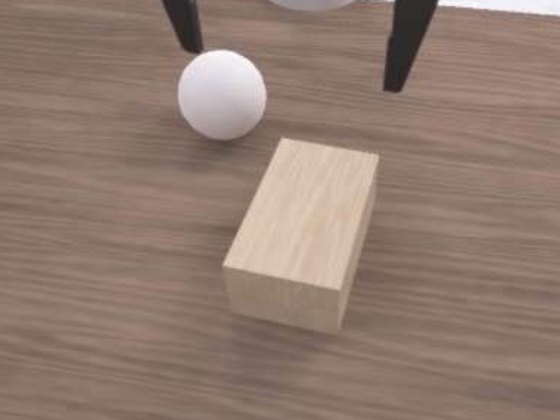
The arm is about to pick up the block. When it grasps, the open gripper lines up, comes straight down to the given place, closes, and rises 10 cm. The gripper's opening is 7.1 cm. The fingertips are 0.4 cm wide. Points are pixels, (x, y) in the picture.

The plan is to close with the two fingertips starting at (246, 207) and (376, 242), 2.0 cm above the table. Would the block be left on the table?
No
